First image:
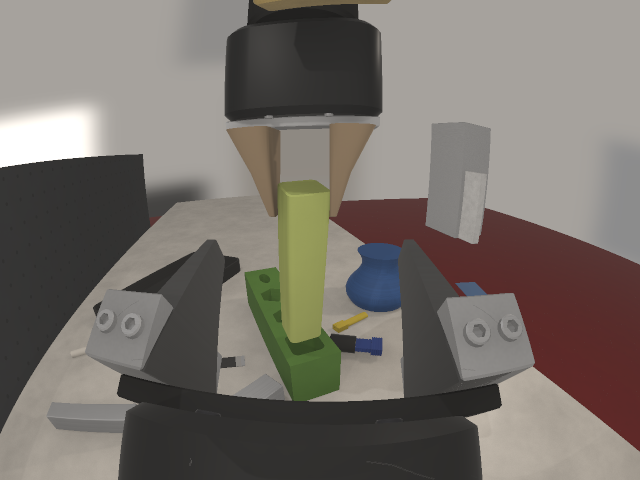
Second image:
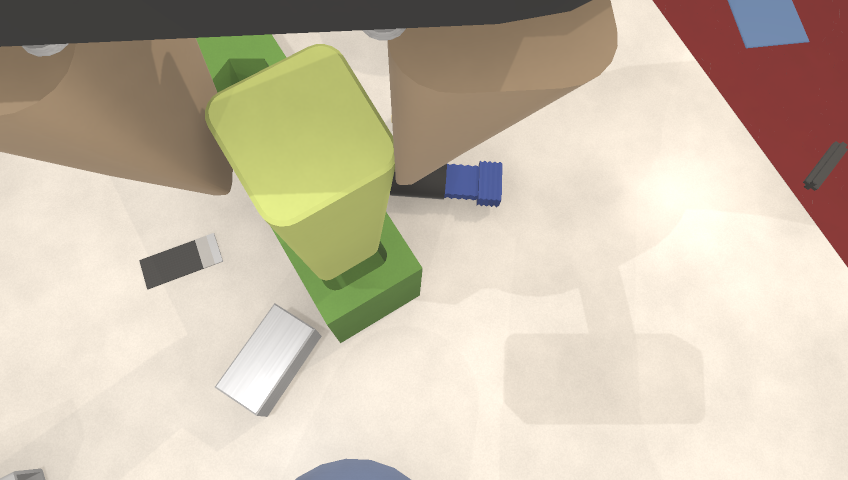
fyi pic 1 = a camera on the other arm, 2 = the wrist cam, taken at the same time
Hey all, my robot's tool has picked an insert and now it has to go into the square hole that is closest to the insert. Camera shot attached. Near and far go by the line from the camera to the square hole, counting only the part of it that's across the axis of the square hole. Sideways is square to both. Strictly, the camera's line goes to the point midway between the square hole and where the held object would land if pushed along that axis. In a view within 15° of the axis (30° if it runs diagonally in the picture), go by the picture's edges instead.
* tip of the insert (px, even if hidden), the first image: [301, 329]
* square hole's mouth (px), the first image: [304, 342]
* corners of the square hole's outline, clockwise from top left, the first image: [283, 336], [313, 329], [326, 347], [294, 356]
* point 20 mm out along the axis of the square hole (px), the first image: [303, 324]
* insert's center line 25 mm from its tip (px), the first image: [301, 308]
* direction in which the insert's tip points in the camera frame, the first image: [-0.06, 0.87, 0.49]
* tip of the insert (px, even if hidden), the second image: [335, 237]
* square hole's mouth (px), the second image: [344, 248]
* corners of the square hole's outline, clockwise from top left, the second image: [297, 237], [357, 204], [392, 259], [330, 295]
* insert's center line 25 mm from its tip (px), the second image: [331, 226]
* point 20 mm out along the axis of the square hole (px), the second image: [339, 232]
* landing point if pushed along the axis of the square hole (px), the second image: [339, 248]
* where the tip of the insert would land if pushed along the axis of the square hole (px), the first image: [301, 342]
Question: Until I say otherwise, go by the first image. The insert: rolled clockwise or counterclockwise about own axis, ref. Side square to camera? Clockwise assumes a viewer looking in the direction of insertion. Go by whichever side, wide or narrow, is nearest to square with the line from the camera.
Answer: counterclockwise
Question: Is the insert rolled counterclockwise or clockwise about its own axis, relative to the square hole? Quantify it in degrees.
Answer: 0 degrees
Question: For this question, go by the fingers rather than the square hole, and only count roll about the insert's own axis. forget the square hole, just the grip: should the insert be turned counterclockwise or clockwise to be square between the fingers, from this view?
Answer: clockwise
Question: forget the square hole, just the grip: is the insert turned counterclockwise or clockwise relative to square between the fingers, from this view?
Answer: counterclockwise
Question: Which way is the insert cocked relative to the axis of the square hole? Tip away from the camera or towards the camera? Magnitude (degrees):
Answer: 11 degrees away
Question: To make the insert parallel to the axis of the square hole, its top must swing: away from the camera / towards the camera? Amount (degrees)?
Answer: 11 degrees away
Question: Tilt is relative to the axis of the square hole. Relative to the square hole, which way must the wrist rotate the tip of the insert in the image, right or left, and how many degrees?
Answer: Right, 2 degrees
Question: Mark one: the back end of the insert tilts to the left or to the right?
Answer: right
